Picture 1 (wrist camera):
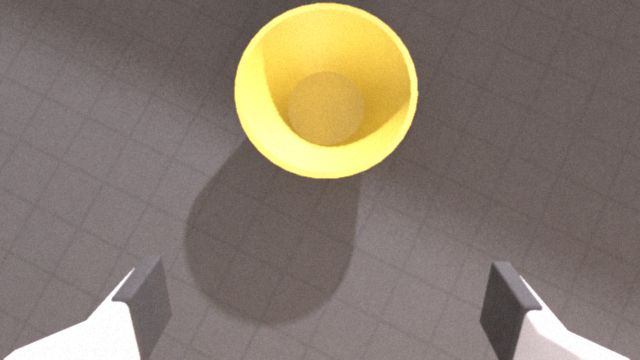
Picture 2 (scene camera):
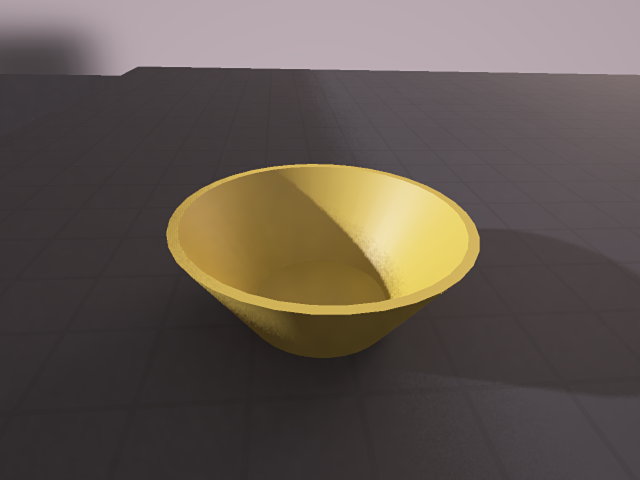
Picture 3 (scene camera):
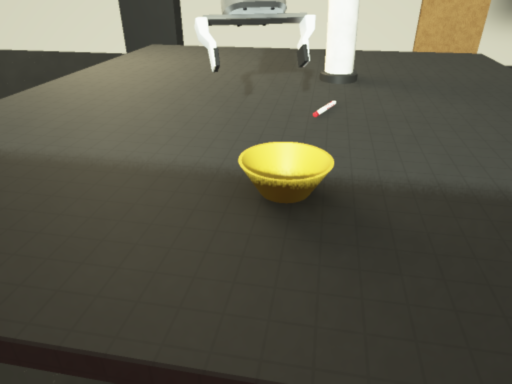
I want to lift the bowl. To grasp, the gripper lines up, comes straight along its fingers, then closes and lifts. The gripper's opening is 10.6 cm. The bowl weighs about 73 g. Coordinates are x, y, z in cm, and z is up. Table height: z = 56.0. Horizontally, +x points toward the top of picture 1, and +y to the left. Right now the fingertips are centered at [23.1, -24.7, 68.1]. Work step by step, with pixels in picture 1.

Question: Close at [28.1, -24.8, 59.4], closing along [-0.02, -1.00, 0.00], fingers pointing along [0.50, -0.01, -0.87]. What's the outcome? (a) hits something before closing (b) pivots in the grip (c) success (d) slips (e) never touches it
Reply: Open fingertips: [235, 175] and [418, 178]
Their height above the table: 3.4 cm
Way in: clear.
The fingers overlap it by 0.6 cm from their tips.
They meet a corner or a slope.
That's too steep for friction to hold.
Answer: d
